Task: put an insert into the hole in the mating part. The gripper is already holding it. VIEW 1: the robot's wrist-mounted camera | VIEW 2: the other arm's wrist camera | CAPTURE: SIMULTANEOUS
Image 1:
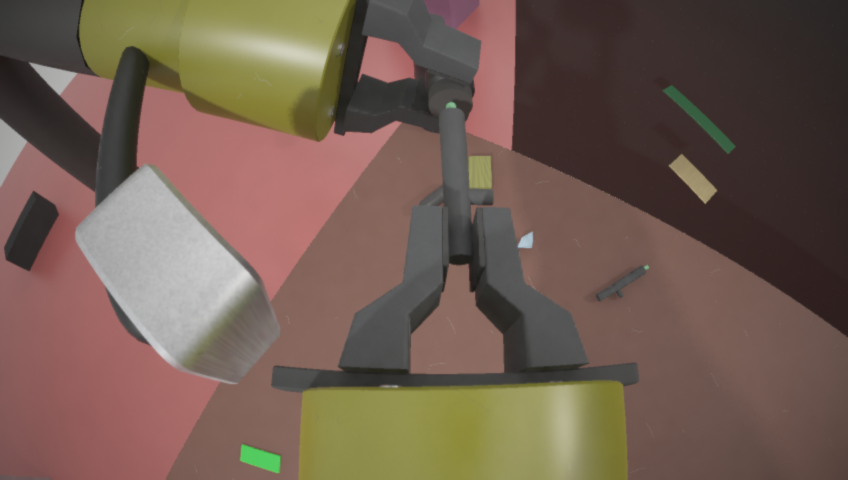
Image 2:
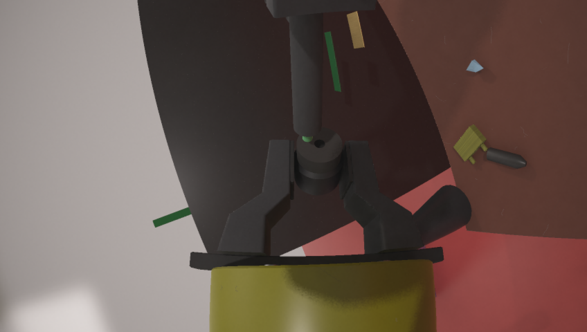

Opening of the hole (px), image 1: (450,105)
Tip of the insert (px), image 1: (450,105)
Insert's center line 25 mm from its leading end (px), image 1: (454,155)
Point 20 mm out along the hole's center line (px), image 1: (452,142)
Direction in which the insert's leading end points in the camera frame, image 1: [0.00, -0.89, 0.46]
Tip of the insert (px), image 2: (307,138)
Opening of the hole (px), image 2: (319,143)
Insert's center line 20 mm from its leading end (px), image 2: (307,95)
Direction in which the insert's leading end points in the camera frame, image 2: [0.04, 0.57, 0.82]
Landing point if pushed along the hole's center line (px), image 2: (307,147)
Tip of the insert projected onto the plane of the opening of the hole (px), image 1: (450,96)
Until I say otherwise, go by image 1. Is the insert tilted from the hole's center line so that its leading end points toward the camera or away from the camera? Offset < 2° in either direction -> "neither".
neither
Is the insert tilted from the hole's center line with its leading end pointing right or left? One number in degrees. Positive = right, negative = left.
-1
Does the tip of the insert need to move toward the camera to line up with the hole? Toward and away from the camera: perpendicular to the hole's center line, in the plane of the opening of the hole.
No
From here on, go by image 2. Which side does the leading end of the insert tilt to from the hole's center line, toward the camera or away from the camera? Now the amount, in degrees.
0°
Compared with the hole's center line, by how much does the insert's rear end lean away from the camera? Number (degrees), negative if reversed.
0
